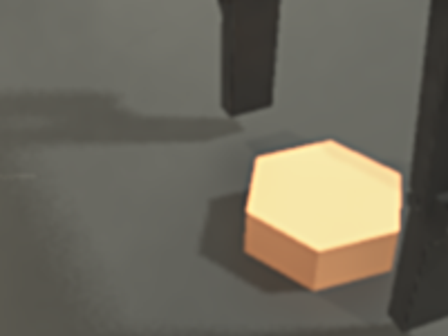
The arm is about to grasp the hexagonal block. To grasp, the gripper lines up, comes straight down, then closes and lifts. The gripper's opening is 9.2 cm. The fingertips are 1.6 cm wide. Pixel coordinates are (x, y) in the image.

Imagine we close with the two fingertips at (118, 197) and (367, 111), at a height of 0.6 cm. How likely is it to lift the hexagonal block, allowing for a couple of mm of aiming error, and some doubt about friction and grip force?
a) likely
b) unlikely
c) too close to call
b
